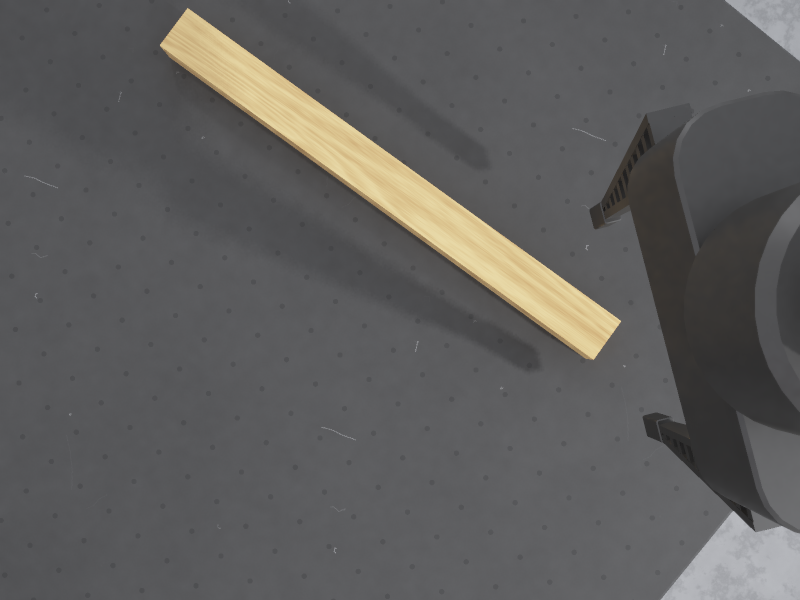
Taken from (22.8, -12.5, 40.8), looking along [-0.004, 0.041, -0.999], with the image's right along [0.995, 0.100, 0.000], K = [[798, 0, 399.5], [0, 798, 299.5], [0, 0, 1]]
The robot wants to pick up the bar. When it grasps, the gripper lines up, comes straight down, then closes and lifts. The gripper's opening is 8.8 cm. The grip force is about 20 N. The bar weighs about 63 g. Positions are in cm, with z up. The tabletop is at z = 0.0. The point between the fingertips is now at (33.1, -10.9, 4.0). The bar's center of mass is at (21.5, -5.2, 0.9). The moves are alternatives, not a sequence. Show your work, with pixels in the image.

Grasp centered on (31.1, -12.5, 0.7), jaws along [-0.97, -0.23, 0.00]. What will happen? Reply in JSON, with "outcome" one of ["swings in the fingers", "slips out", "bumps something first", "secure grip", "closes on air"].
Open fingertips: (477, 360) and (651, 336)
Their height above the table: 0.7 cm
Way in: clear.
The fingers overlap it by 1.0 cm from their tips.
They meet a corner or a slope.
That's too steep for friction to hold.
Answer: {"outcome": "slips out"}

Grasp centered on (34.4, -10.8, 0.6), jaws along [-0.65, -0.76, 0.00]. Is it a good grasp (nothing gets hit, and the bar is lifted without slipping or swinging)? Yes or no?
Open fingertips: (570, 382) and (694, 260)
Their height above the table: 0.6 cm
Way in: clear.
The fingers overlap it by 1.0 cm from their tips.
They only catch its edge, so the first finger pushes it aside.
Answer: No

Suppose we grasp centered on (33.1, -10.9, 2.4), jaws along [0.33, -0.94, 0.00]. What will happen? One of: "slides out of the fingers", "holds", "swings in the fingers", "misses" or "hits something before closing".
Open fingertips: (593, 232) and (639, 410)
Their height above the table: 2.4 cm
Way in: clear.
Between the pads: nothing. They close 0.7 cm short of it.
Answer: misses

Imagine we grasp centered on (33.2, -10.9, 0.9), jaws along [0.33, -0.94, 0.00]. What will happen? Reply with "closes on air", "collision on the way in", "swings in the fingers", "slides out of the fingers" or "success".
Open fingertips: (586, 235) and (630, 406)
Their height above the table: 0.9 cm
Way in: clear.
The fingers overlap it by 0.8 cm from their tips.
They meet a corner or a slope.
That's too steep for friction to hold.
Answer: slides out of the fingers

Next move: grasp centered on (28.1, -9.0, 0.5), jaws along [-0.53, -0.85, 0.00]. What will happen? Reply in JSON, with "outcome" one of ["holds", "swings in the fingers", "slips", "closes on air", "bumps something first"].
Open fingertips: (457, 342) and (562, 204)
Their height above the table: 0.5 cm
Way in: clear.
The fingers overlap it by 1.2 cm from their tips.
Width at the pads: 2.2 cm
Once gripped, the pads press on it head-on.
Weight: about 63 g
Center of mass: (389, 185), 7.5 cm horizontally from the middle of where it's gripped
The pads can hold that.
Answer: {"outcome": "holds"}
